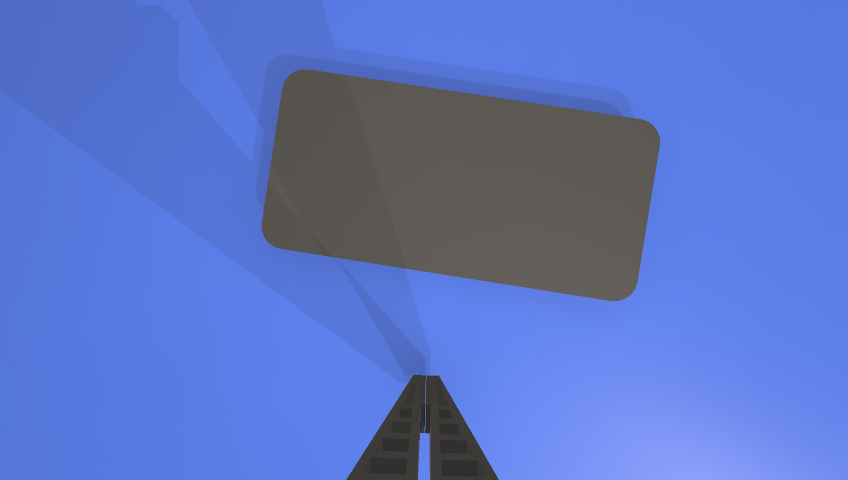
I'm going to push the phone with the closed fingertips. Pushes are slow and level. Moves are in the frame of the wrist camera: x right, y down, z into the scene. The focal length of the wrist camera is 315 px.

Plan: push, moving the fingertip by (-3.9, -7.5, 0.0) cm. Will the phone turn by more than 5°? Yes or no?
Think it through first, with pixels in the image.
The push goes from (425, 387) to (338, 220).
In the image, it goes mostly up.
The center of mass is at (457, 186).
The push's line passes left of the center of mass.
Pushing up, left of the center of mass, turns it clockwise.
Answer: Yes

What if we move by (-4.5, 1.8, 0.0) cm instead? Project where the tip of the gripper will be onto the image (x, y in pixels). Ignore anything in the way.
(325, 427)
